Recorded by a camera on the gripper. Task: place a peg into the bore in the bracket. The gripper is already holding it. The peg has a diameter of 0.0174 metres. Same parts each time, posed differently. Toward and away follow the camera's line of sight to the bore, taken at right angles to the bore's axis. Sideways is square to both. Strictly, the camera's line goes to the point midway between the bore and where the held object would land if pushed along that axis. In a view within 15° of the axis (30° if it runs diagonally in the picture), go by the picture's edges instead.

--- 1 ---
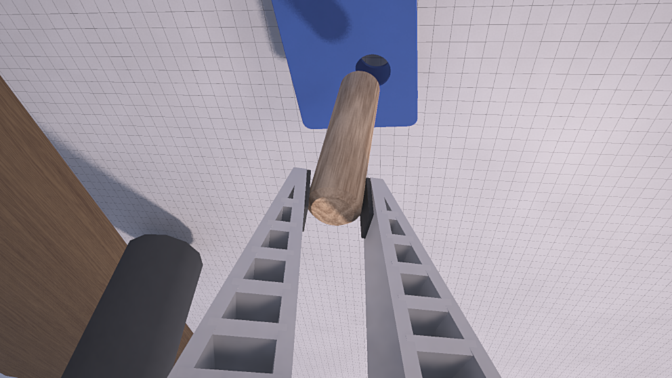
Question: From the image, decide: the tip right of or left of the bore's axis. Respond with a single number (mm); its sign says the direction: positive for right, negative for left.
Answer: -4.3

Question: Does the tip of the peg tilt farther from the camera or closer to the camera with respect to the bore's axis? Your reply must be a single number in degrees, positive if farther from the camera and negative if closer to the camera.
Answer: 0
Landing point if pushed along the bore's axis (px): x=365, y=62

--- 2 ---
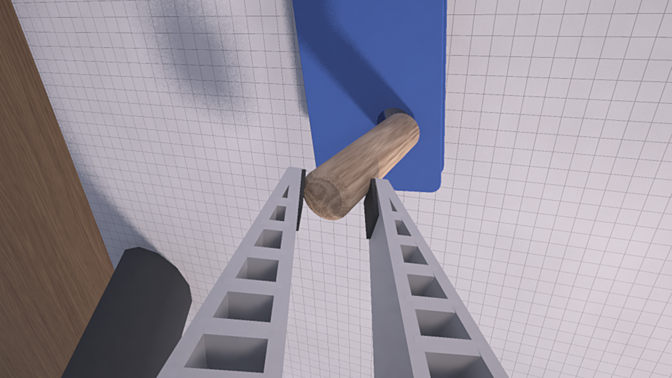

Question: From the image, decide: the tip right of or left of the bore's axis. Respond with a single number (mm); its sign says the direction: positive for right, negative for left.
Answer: 4.3
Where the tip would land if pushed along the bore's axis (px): x=402, y=129

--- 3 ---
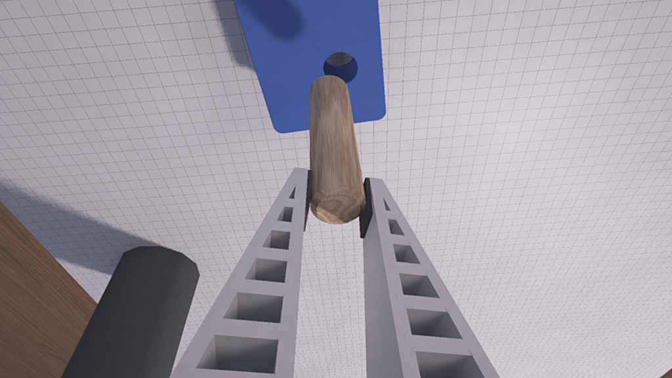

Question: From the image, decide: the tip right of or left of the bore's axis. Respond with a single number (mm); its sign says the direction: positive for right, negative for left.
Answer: -6.1

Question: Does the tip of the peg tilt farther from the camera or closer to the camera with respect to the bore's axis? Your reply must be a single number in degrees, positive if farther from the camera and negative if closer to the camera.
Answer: 1
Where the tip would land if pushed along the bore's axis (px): x=327, y=64
